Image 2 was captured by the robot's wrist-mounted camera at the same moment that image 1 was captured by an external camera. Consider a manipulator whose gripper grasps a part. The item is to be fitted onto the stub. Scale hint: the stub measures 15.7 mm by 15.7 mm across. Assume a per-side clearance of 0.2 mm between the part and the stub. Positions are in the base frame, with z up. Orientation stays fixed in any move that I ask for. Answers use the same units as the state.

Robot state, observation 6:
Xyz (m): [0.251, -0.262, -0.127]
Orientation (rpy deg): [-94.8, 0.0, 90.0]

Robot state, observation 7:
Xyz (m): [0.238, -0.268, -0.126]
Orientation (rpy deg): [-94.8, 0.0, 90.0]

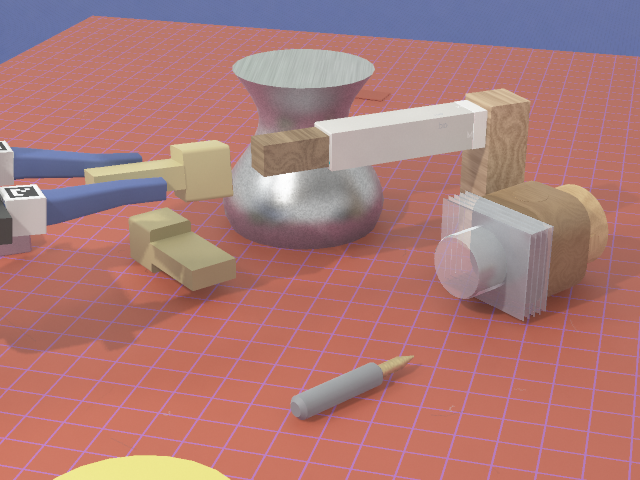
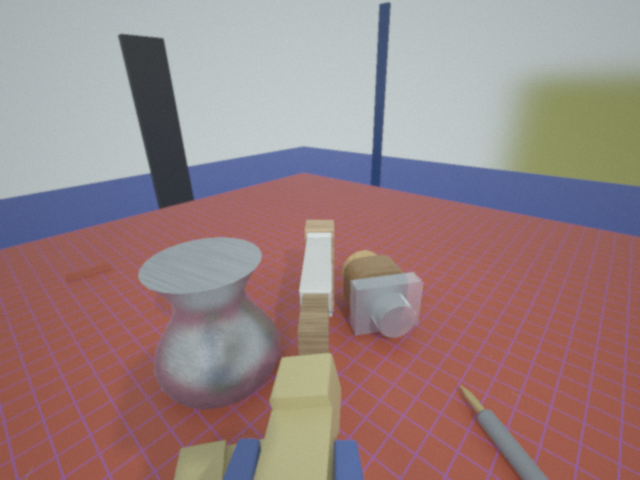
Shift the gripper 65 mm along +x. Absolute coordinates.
[0.303, -0.268, -0.126]
